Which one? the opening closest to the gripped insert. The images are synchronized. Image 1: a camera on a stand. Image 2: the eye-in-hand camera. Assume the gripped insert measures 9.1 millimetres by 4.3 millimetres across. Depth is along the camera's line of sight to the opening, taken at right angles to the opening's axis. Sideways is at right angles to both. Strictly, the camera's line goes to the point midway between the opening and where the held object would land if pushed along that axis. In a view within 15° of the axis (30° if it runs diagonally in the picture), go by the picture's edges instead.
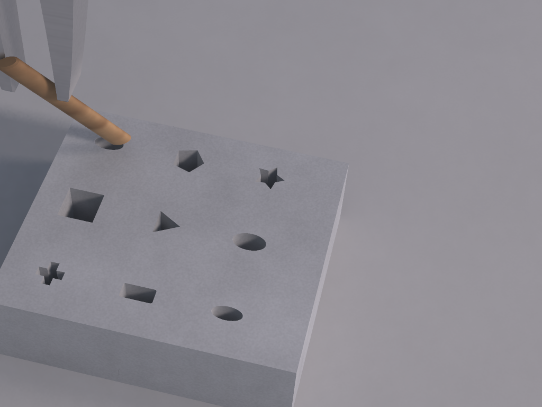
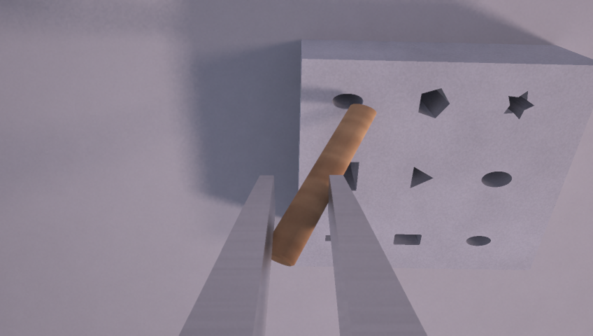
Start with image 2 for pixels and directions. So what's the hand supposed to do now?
Swing the gripped insert's tail end 33° to the right and 11° toward the viewer, pivoting on its tip. Shift the gripped insert 4.2 mm to the left and 2.7 mm toward the viewer. Then push it straight in.
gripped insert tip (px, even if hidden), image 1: [121, 139]
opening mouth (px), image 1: [108, 143]
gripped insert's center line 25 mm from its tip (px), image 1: [75, 109]
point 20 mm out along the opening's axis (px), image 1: [105, 102]
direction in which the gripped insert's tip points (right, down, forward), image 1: [0.46, 0.34, 0.82]
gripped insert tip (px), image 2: [363, 108]
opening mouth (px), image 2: [347, 101]
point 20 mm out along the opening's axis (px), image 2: [354, 125]
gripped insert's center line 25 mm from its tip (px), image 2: [332, 162]
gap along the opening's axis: 4.1 mm
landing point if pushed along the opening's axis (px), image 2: [362, 104]
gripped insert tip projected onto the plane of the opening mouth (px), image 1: [121, 147]
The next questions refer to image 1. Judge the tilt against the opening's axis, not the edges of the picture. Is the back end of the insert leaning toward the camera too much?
Yes
